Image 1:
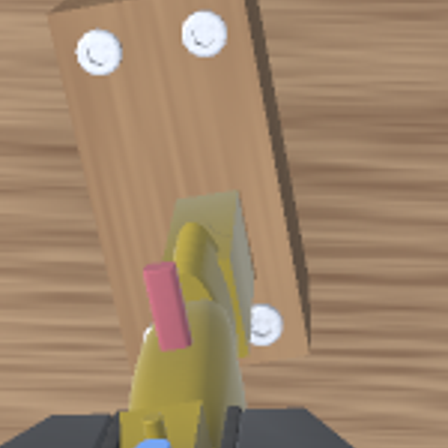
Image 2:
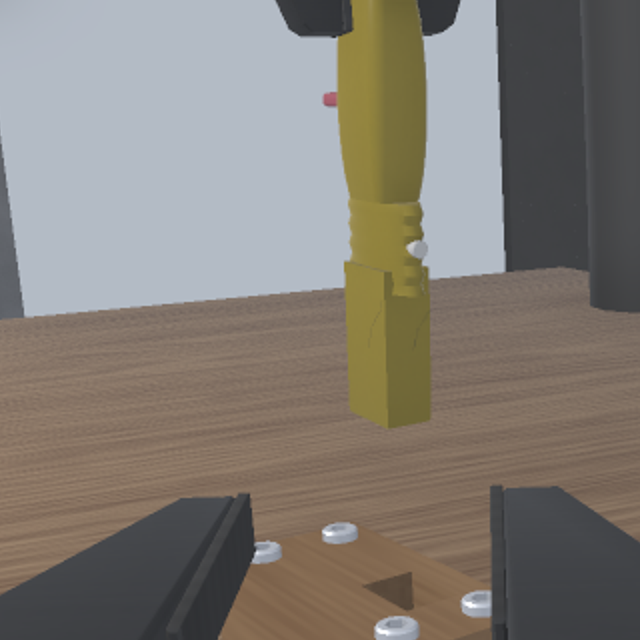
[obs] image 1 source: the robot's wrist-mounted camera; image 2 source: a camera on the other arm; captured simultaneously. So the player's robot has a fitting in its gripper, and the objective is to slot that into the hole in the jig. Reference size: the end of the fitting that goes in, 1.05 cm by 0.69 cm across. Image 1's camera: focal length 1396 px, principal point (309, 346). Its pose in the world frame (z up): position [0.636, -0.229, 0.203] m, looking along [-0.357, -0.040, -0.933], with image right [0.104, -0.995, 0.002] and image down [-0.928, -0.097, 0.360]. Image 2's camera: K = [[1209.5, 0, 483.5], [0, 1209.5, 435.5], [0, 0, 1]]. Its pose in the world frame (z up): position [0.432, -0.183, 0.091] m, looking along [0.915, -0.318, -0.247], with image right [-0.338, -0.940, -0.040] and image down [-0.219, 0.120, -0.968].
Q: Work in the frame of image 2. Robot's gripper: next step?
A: Swing the fitting's rear end 4° away from the camera, pivoting on its tip. Move the fitting 1.2 mm right and 7.4 mm toward the camera. Then guide it straight in.
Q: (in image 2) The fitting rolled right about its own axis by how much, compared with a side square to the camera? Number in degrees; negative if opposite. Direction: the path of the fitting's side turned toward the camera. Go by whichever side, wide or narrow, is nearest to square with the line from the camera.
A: 30
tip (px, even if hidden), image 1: (216, 237)
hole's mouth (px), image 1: (216, 240)
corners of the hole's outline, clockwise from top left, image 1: (175, 201), (239, 190), (256, 279), (194, 289)
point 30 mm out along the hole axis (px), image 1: (200, 320)
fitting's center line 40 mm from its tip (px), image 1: (192, 402)
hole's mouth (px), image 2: (409, 590)
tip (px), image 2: (390, 416)
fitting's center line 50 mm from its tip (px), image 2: (379, 35)
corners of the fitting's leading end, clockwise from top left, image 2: (351, 411), (391, 404), (429, 421), (388, 429)
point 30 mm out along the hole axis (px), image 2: (396, 376)
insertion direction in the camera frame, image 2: [0.04, 0.97, 0.25]
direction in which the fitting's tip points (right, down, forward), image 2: [0.00, 0.95, 0.30]
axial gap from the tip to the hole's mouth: 22.9 mm
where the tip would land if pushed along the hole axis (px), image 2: (399, 572)
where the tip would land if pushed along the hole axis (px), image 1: (226, 185)
